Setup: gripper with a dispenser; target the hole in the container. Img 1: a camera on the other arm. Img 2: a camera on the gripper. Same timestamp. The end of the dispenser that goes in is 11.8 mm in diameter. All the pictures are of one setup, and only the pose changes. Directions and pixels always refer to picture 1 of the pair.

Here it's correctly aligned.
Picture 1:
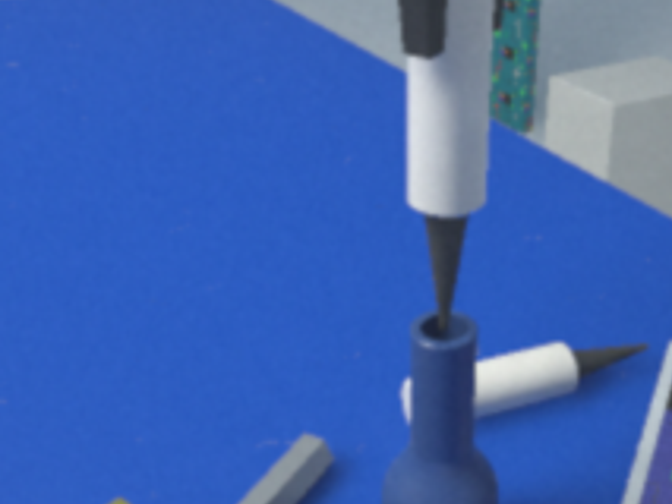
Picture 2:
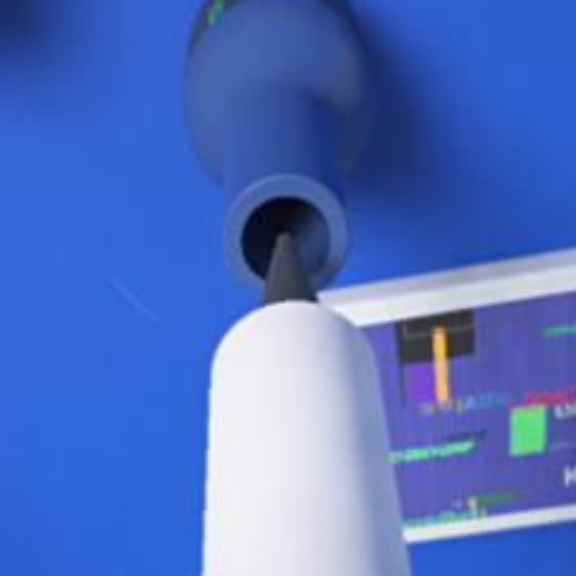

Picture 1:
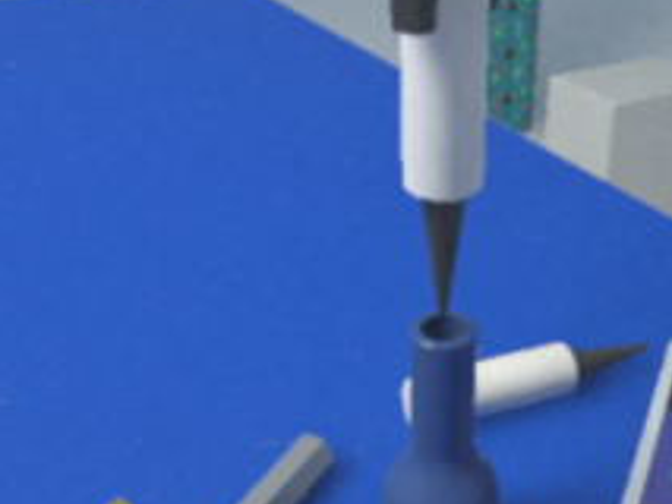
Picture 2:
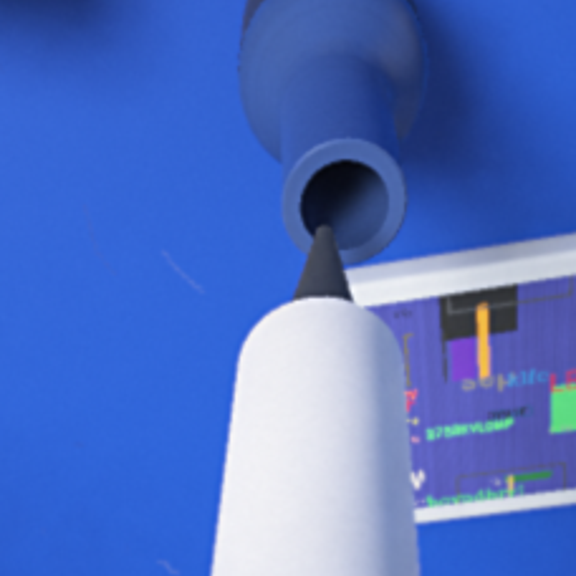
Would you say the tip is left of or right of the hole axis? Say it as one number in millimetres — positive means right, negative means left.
0

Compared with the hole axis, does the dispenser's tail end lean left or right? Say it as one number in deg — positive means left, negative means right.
1

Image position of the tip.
(442, 312)

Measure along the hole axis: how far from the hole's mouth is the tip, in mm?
7 mm

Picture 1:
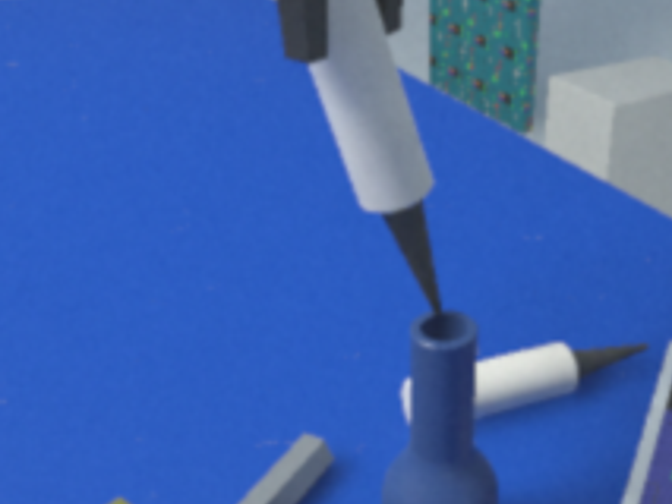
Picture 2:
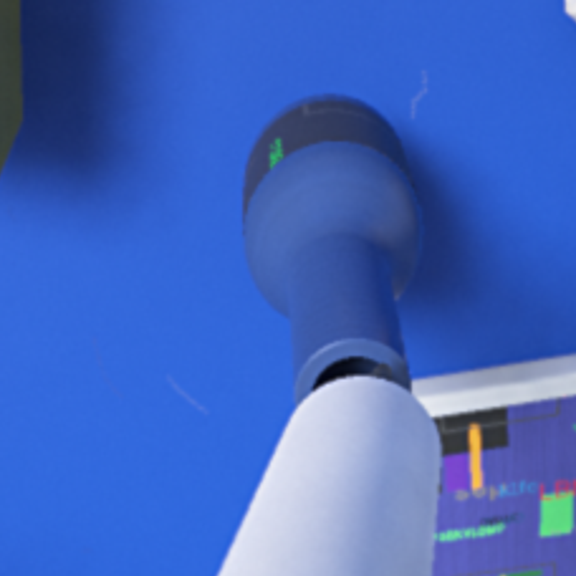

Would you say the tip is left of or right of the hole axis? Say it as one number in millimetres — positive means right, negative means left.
-2

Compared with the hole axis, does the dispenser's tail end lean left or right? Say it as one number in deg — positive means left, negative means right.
17

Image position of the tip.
(438, 312)

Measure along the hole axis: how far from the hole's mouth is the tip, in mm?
1 mm

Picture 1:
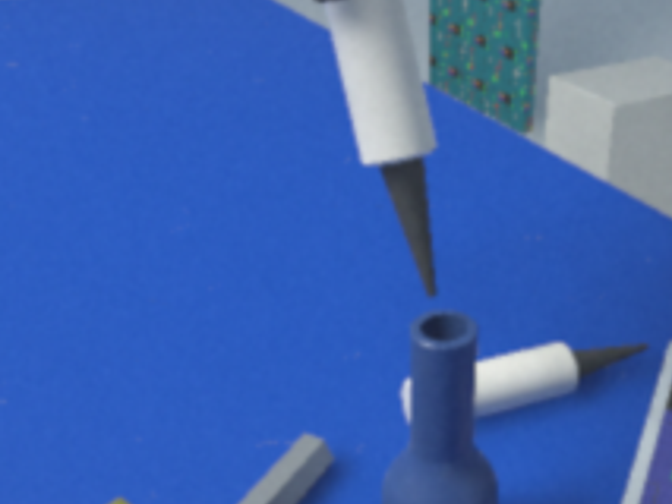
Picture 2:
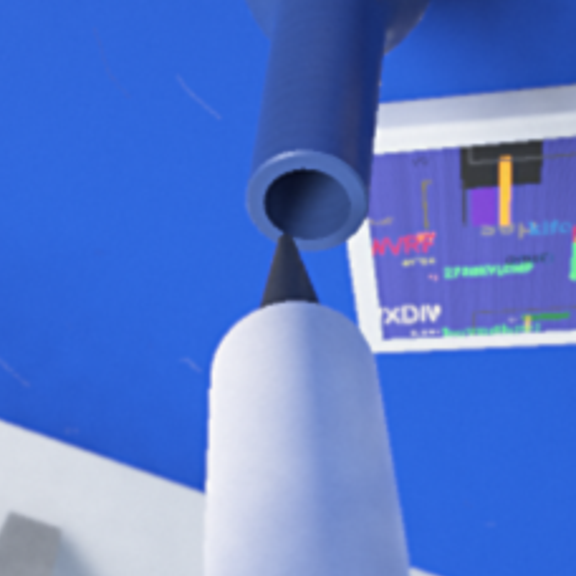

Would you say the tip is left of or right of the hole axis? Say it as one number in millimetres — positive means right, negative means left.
-3

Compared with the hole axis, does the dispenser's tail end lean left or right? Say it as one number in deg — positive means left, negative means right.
14

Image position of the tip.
(432, 296)

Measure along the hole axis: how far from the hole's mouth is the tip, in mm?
10 mm
